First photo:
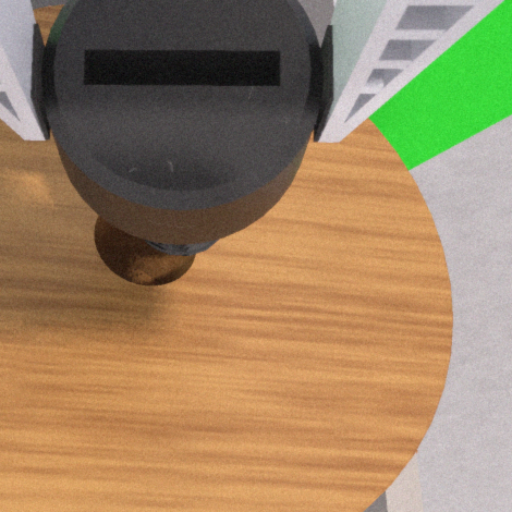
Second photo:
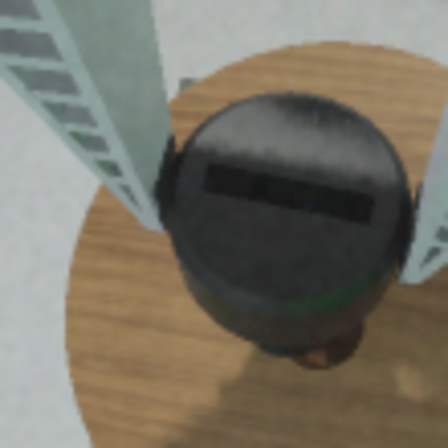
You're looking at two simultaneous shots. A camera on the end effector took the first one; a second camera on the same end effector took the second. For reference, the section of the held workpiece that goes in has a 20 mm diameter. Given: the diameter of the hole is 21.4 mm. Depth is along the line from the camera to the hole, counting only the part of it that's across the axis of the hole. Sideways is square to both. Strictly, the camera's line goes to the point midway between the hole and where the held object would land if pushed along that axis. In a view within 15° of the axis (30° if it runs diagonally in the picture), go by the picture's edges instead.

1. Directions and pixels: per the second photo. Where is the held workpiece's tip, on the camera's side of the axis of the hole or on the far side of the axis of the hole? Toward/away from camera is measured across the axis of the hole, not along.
far side
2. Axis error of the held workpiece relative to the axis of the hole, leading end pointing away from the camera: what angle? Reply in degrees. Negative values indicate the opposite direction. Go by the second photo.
11.5
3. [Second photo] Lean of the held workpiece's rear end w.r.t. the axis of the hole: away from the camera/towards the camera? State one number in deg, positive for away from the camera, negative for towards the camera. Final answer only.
-11.5
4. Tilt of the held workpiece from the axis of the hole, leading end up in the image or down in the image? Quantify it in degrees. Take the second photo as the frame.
down, 16.3 degrees
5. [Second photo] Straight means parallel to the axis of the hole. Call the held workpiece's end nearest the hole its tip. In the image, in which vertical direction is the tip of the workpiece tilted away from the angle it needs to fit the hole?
Down
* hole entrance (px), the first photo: (146, 238)
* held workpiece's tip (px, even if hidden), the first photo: (180, 207)
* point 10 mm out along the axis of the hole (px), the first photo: (156, 213)
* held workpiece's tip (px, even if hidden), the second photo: (286, 315)
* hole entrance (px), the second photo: (319, 323)
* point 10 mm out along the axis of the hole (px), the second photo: (308, 319)
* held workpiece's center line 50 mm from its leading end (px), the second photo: (287, 225)
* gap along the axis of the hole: 13.0 mm
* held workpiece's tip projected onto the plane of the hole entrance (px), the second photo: (302, 320)
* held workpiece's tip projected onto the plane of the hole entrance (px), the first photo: (165, 240)
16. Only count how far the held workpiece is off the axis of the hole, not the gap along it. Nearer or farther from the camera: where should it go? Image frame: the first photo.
nearer
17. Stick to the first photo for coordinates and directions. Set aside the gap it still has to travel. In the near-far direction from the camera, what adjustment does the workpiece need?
Move it nearer the camera.
